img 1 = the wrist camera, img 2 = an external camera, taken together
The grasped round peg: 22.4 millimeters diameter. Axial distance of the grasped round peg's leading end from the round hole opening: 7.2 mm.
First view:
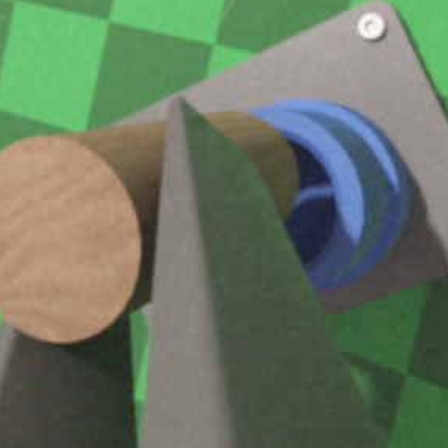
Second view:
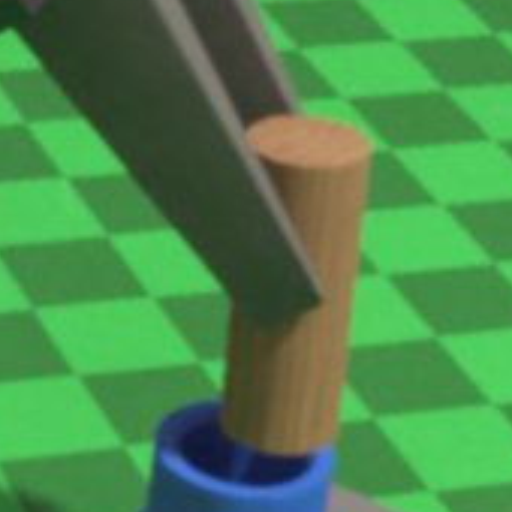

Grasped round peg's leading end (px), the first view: [234, 176]
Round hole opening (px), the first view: [265, 204]
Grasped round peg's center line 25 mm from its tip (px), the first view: [173, 196]
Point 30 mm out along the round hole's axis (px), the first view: [199, 222]
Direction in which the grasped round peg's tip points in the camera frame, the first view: [0.45, -0.01, 0.89]
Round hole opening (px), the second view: [244, 447]
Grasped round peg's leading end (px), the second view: [279, 424]
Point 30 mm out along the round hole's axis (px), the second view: [264, 309]
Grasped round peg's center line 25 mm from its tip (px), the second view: [291, 305]
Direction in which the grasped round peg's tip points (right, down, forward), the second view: [-0.05, 0.90, 0.44]
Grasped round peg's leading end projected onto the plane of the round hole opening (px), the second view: [274, 457]
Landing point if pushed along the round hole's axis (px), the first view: [248, 174]
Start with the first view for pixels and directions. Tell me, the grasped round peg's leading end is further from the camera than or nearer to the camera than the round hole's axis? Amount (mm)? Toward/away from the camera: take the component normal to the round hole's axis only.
1.7 mm further
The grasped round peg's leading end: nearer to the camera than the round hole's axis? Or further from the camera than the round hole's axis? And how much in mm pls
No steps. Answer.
1.7 mm further
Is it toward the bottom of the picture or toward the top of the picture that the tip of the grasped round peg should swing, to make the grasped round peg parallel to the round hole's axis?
Down
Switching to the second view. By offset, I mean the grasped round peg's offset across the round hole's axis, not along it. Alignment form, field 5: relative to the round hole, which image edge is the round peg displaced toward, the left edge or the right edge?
Right edge
